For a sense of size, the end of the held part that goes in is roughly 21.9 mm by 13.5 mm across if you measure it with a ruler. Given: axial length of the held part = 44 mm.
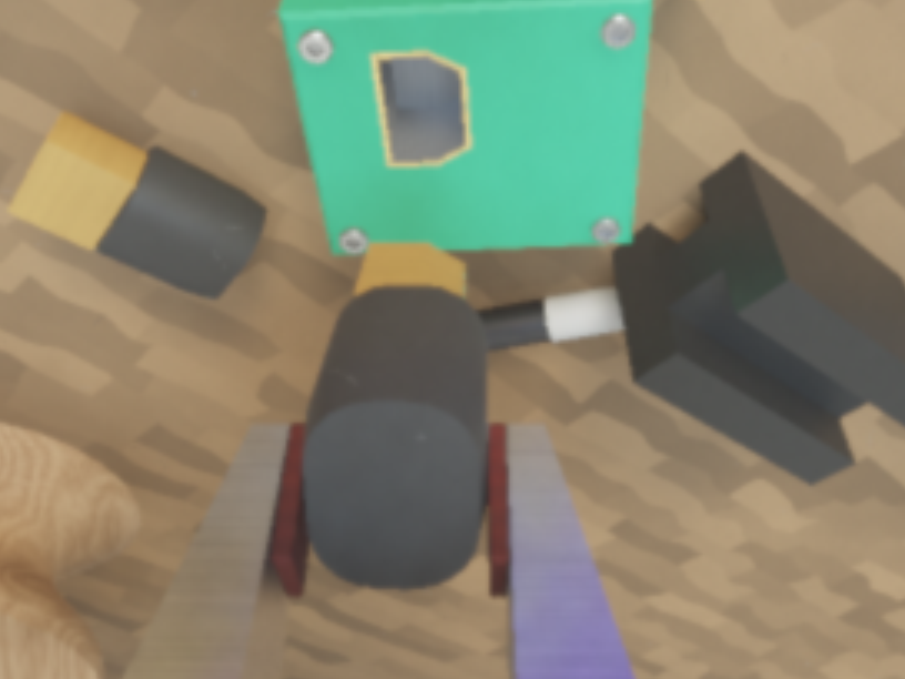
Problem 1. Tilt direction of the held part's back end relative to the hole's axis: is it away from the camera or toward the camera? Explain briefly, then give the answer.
If it were straight, the held part would be seen about 47° from end-on
It's seen about 26° from end-on
Its back end leans 47 - 26 = 21° toward the camera, so its tip points away from the camera
So: toward

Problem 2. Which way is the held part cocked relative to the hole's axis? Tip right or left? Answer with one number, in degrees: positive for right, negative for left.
2

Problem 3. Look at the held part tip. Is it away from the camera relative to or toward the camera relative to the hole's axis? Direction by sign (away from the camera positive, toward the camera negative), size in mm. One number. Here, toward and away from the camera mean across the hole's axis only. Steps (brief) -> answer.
Tip at [418, 311], hole at [424, 111]
Gap along the axis ≈ 42.4 mm
Pushed straight in, it lands at [428, 138]
Its miss has a component of 26.5 px away from the camera
Scale that way ≈ 4.59 px/mm
Offset = 26.5 / 4.59 = 5.8 mm
So: 5.8

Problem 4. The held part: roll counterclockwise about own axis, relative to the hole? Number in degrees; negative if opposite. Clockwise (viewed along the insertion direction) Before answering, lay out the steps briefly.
Across its tip, its midline runs from [372, 311] to [465, 311]
Matched to the hole, that would run from [373, 313] to [464, 309]
So it's rolled about 3° clockwise
So: -3
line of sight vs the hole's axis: 35 degrees
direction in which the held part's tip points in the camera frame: [0.01, -0.36, 0.93]
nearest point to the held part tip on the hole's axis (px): [412, 283]
